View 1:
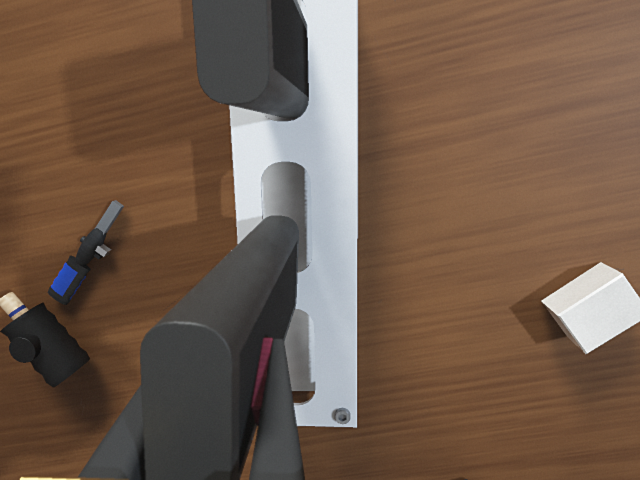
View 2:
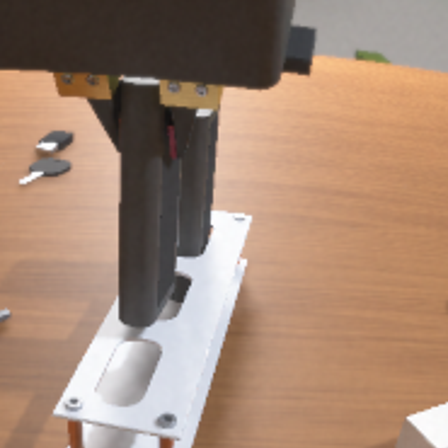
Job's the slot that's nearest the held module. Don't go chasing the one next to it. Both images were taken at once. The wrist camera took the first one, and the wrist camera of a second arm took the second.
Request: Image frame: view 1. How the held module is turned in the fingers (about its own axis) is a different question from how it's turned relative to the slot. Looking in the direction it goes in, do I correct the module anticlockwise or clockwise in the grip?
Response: anticlockwise
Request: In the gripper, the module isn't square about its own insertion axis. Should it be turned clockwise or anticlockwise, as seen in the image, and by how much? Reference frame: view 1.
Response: anticlockwise, 4°
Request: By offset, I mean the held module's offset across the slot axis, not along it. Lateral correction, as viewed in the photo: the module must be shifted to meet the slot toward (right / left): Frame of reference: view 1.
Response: Right
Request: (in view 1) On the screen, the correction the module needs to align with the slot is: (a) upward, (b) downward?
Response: (a) upward
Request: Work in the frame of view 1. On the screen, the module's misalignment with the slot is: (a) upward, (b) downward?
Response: (b) downward
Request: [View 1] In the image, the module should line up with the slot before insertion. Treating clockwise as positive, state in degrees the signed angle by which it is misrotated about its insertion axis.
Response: +4°
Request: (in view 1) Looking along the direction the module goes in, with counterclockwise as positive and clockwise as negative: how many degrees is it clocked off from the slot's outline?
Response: -4°
